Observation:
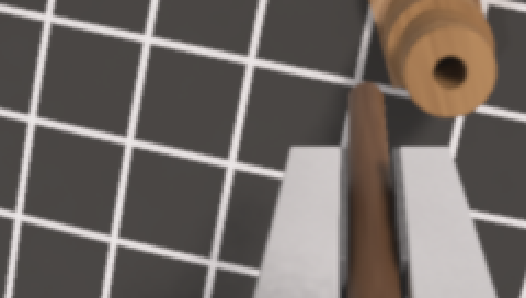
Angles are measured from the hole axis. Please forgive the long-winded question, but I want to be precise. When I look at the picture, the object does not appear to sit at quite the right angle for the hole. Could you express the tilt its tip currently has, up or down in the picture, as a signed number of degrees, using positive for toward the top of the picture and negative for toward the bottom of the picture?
+4°
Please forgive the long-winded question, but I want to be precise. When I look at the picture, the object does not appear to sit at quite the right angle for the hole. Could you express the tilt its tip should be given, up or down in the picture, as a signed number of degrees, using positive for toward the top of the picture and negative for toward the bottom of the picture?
-4°
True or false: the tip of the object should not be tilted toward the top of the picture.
True
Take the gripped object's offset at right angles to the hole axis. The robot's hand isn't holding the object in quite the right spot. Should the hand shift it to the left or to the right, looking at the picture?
It should shift it to the right.
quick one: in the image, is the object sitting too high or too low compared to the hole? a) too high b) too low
a
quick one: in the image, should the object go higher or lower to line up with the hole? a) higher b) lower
b
